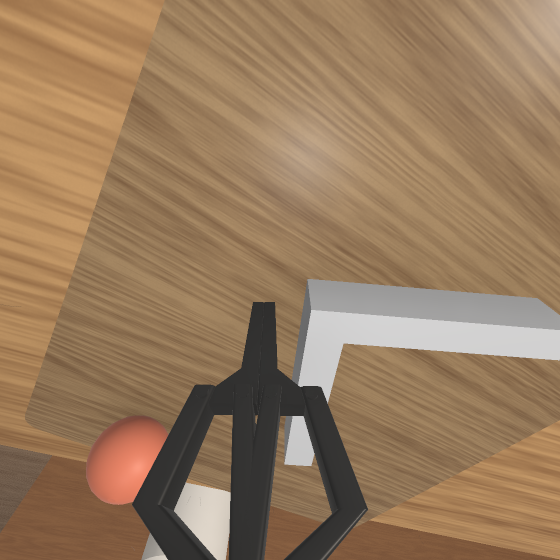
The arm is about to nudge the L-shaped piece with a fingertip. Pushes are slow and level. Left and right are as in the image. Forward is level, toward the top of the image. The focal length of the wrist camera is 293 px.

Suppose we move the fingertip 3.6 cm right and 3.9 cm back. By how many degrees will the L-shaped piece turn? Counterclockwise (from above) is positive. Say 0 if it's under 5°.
16
